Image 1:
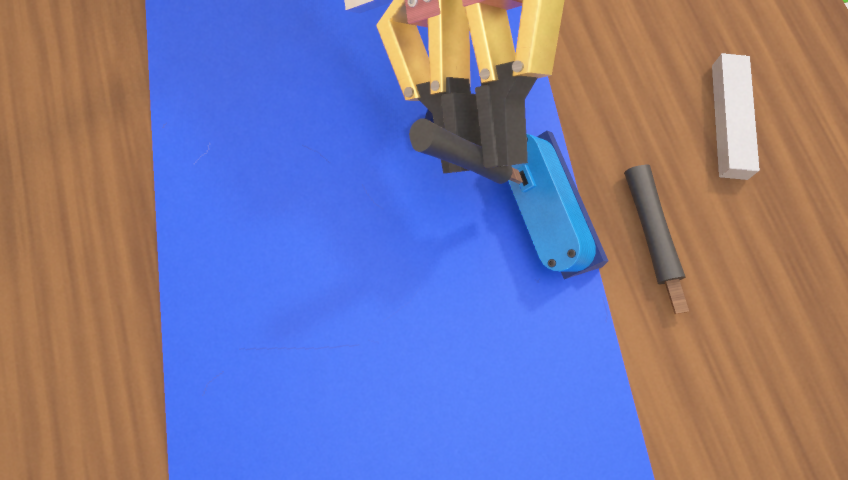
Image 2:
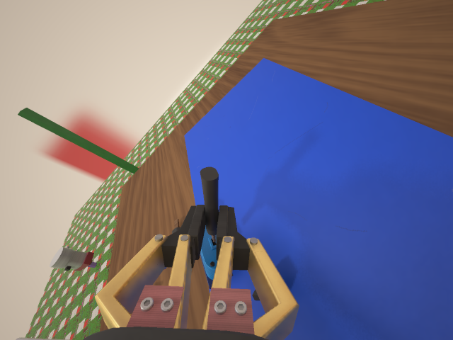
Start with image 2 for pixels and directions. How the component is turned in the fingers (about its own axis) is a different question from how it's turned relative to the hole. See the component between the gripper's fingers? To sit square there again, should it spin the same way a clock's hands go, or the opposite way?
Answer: It should spin the same way as a clock's hands, by 23°.

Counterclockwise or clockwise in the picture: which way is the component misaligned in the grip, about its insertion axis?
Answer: counterclockwise

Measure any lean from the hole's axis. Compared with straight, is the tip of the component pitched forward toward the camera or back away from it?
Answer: The tip is pitched back away from the camera.

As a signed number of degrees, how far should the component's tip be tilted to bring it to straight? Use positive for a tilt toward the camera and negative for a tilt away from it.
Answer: +5°
